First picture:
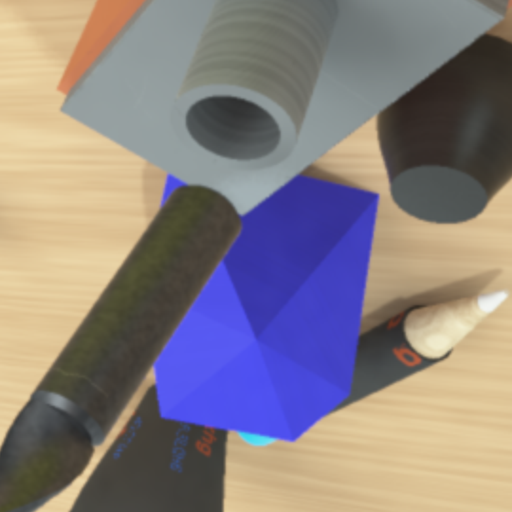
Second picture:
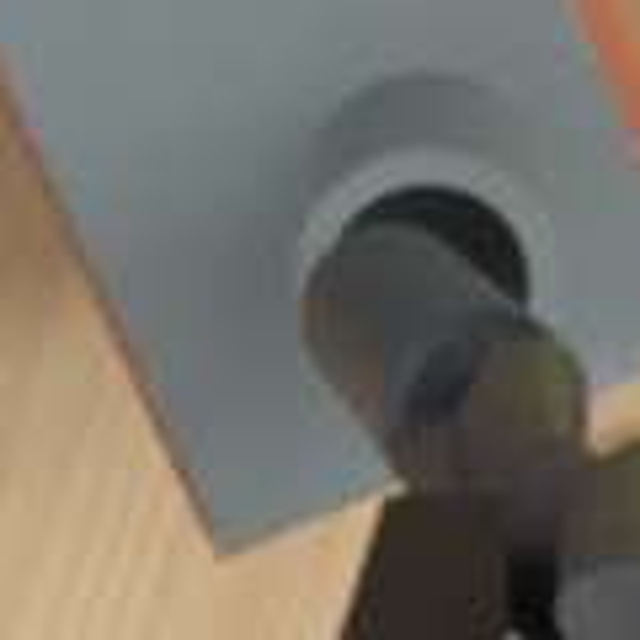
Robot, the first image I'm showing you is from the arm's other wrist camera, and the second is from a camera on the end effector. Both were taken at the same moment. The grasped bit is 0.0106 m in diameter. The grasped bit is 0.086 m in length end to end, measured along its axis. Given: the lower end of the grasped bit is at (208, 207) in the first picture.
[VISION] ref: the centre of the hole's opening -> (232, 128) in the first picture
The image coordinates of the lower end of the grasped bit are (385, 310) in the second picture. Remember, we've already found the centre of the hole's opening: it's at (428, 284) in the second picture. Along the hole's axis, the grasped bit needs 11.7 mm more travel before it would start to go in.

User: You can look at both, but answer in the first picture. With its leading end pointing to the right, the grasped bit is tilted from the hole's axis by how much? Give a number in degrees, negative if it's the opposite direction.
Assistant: 11
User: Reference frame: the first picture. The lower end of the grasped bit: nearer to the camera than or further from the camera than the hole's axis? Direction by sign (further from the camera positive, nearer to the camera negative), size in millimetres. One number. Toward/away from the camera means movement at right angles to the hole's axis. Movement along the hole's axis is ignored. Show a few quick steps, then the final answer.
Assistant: The first picture: leading end at (208, 207), hole at (232, 128)
The second picture: leading end at (385, 310), hole at (428, 284)
Let g be the gap along the axis, d the offset away from the first picture's camera, and s the offset to the right in the first picture
s ≈ 0.7 mm
In the first picture it looks 10.9 mm out along the axis: 0.77 g + 0.64 d = 10.9
In the second picture it looks 1.5 mm out along the axis: 0.27 g - 0.7 d + 0.66 s = 1.5
Solving: g = 11.7 mm, d = 3.0 mm
Answer: 3.0
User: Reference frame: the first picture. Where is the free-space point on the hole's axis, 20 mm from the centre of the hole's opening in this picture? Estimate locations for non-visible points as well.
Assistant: (190, 242)
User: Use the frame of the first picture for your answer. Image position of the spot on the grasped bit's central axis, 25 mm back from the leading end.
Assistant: (117, 343)
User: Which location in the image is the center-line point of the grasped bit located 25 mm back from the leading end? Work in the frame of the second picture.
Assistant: (446, 374)
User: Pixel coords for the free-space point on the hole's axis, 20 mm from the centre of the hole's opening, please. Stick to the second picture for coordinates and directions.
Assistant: (429, 379)
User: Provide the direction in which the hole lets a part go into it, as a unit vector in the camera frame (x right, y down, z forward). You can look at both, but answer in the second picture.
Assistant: [0.00, -0.08, 1.00]
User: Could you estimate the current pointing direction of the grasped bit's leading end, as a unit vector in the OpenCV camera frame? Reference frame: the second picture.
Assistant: [-0.13, 0.06, 0.99]
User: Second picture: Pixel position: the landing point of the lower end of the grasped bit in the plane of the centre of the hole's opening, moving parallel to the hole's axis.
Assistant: (387, 258)
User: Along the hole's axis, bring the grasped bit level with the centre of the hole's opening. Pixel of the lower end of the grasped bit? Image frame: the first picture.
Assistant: (232, 143)
